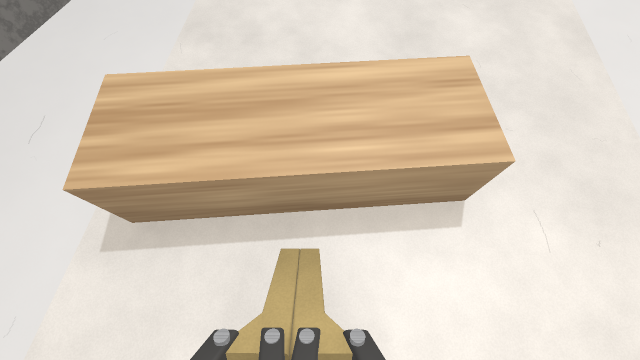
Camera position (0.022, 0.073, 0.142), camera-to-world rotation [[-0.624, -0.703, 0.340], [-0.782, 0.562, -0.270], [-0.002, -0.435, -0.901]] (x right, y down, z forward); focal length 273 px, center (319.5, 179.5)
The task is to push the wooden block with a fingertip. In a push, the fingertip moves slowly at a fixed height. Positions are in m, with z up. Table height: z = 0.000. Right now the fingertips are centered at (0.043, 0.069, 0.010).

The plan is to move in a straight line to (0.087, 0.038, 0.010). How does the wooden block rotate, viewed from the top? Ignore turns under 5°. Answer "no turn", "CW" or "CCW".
no turn

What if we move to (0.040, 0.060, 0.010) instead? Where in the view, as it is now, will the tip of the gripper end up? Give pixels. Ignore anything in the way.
(318, 259)

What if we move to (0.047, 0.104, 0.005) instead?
(233, 310)
